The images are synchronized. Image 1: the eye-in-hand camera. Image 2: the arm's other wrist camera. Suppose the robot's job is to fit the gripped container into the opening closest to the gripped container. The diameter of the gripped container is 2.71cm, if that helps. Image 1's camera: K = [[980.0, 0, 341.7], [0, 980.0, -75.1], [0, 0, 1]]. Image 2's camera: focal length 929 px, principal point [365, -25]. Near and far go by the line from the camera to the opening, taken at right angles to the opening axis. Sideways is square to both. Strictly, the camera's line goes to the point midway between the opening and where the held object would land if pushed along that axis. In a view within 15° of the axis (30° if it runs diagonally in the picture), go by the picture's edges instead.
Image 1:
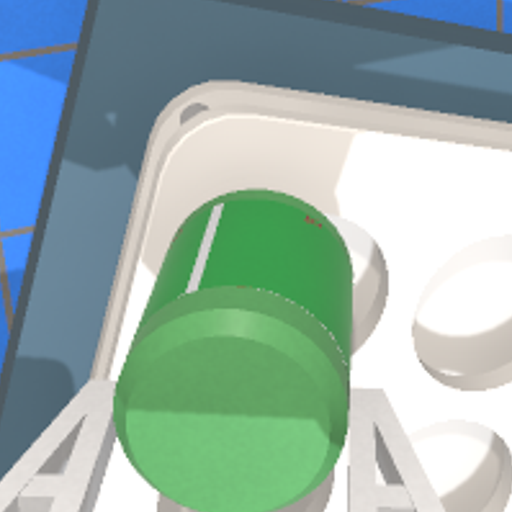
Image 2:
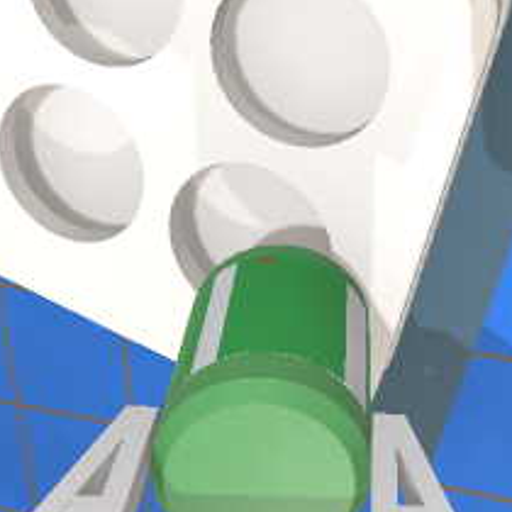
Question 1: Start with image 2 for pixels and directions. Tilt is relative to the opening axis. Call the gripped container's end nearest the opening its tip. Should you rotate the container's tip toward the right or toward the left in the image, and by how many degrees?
Toward the right, 16°

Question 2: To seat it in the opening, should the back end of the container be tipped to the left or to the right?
left

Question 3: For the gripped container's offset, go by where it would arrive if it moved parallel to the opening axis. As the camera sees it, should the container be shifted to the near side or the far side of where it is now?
the near side

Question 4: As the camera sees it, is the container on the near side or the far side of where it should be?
the far side

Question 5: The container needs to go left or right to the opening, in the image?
Left

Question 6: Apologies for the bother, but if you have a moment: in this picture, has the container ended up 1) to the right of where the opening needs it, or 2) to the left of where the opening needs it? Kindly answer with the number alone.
1

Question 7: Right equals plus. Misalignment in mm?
10.6 mm
